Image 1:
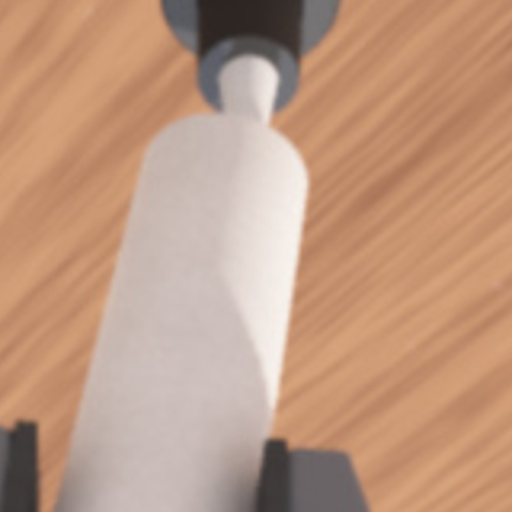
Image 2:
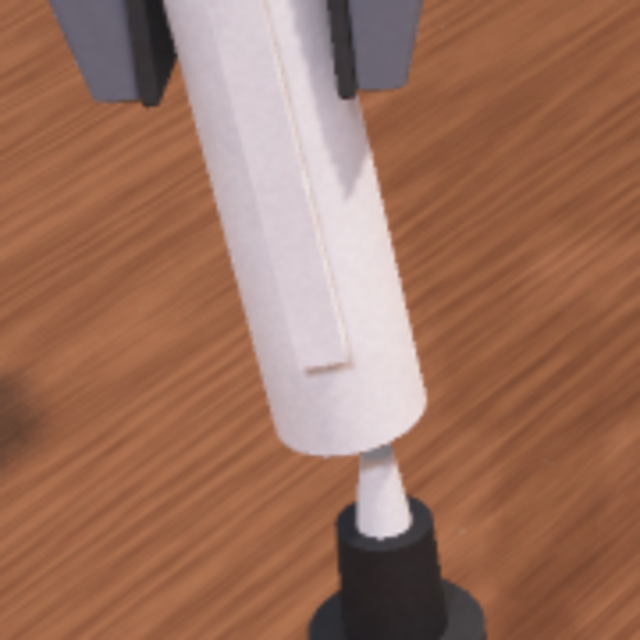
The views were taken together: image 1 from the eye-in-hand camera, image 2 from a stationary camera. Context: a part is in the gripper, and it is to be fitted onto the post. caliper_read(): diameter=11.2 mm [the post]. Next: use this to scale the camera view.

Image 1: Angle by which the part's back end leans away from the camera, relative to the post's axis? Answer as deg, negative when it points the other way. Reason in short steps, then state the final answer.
If it were straight, the part would be seen about 41° from end-on
It's seen about 41° from end-on
Its back end leans 41 - 41 = 0°
=> 0
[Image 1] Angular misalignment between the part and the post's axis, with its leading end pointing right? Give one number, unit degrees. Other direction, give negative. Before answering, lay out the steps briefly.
Leading end at (224, 177)
30 mm back along its center line: (174, 423)
If it were straight, that would be at (214, 428)
The difference has a component of 40.1 px left
At about 12.63 px/mm, that's 40.1 / 12.63 = 3.2 mm
Its back end leans asin(3.2 / 30) = 6° that way, so its leading end points right
=> 6
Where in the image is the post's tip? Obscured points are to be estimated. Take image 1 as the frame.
(246, 137)
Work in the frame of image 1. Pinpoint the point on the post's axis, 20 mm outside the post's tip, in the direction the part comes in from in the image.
(243, 288)
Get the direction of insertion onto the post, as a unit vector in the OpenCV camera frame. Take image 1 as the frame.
[0.05, -0.75, 0.66]
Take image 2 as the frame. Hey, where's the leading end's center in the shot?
(351, 414)
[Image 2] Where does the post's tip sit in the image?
(376, 451)
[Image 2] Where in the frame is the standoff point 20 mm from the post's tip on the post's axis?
(356, 279)
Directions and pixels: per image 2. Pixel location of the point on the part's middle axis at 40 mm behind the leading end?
(262, 52)
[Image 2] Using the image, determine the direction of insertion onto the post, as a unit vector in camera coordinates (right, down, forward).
[0.11, 0.85, 0.51]
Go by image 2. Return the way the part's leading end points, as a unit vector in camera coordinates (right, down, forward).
[0.21, 0.85, 0.49]
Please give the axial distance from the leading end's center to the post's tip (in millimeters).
5.0 mm
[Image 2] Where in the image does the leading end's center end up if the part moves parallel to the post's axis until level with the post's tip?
(356, 456)
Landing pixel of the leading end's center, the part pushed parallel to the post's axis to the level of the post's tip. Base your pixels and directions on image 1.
(225, 142)
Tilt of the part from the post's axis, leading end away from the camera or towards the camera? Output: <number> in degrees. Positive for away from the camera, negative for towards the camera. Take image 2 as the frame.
-1
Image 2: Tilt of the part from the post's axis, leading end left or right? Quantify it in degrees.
Right, 6 degrees
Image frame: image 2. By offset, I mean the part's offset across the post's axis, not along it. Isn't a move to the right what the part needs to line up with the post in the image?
Yes
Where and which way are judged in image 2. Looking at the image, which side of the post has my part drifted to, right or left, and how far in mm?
Left, 2.0 mm
